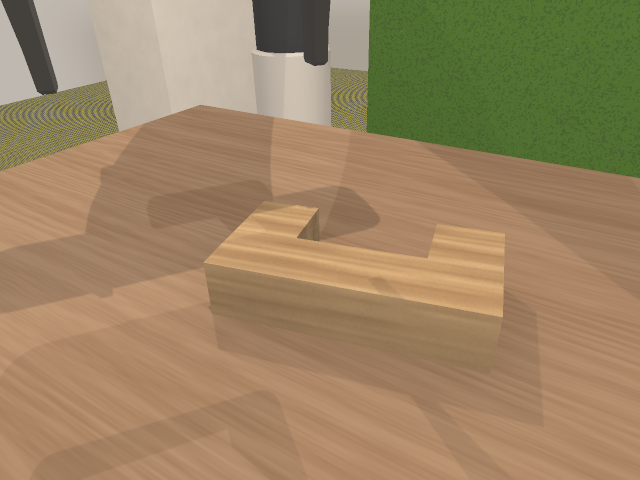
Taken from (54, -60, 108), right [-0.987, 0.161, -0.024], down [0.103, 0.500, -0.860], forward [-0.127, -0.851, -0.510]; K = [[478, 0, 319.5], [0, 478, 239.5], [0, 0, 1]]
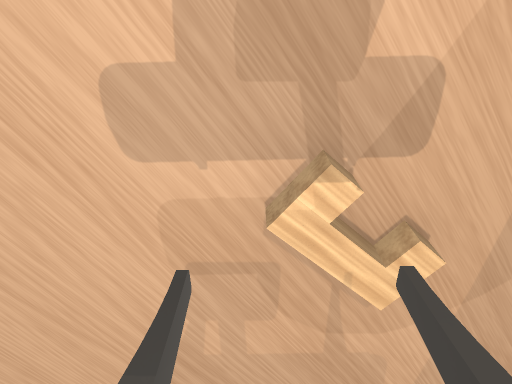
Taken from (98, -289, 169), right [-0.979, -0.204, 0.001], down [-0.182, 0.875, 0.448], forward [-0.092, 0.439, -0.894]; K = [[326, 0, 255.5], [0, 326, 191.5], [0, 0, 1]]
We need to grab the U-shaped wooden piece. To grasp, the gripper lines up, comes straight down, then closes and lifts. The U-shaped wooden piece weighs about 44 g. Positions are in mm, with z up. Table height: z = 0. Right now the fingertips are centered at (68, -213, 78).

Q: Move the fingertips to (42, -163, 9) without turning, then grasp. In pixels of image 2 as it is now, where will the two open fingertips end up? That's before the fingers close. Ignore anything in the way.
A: (241, 271) and (361, 269)

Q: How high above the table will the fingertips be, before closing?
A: 9 mm

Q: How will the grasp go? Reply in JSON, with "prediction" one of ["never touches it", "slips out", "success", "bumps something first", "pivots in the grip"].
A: {"prediction": "bumps something first"}

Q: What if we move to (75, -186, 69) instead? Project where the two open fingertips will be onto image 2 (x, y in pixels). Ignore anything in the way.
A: (169, 311) and (348, 308)

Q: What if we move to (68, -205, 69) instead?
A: (191, 280) and (380, 277)
